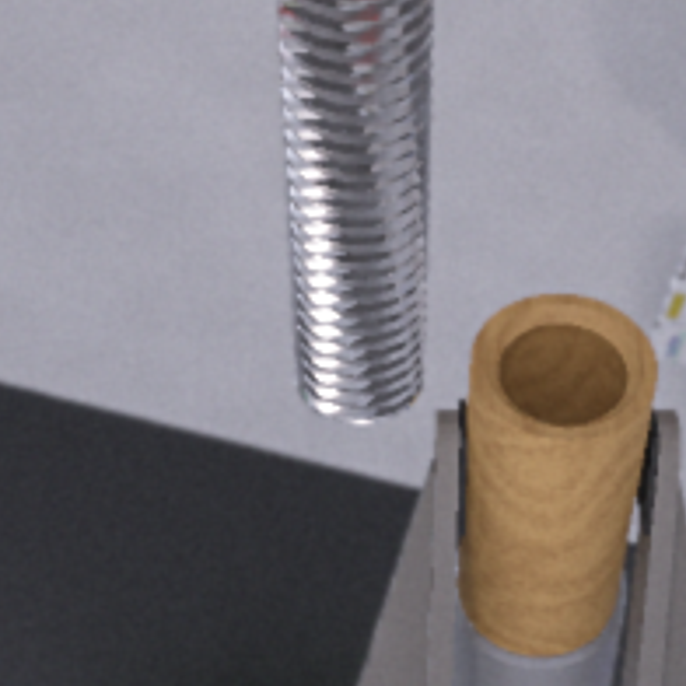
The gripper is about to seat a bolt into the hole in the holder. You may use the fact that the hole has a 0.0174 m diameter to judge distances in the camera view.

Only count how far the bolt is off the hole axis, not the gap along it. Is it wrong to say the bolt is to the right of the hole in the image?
Yes

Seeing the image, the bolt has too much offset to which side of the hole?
The left

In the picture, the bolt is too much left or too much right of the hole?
Too much left

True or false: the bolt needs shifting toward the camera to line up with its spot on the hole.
False

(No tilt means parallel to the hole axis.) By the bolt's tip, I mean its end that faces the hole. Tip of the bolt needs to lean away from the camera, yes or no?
Yes

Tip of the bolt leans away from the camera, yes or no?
No
